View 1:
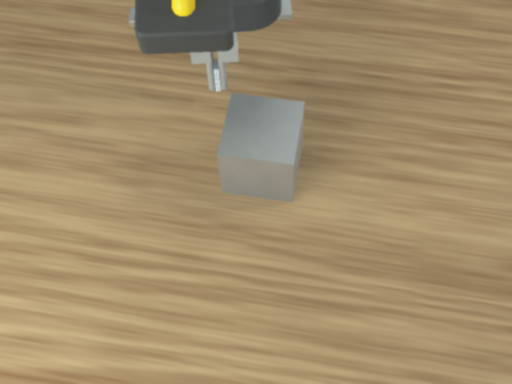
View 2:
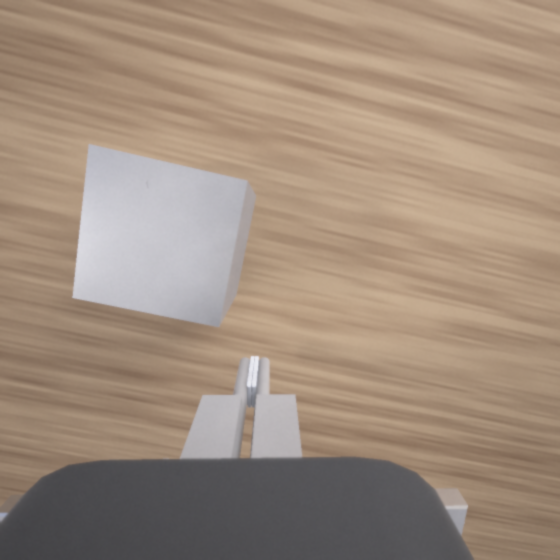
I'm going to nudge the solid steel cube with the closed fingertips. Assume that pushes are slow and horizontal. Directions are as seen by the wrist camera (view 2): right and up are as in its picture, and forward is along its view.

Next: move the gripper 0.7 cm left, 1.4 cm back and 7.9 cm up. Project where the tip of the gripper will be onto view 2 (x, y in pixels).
(237, 214)

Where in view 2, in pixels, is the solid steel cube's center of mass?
(180, 237)

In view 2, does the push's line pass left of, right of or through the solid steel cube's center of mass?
Right of it

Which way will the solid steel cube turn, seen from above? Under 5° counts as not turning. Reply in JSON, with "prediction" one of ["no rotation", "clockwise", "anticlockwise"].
{"prediction": "anticlockwise"}

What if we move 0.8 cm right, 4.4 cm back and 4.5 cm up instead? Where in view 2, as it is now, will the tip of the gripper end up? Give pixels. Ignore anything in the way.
(266, 283)
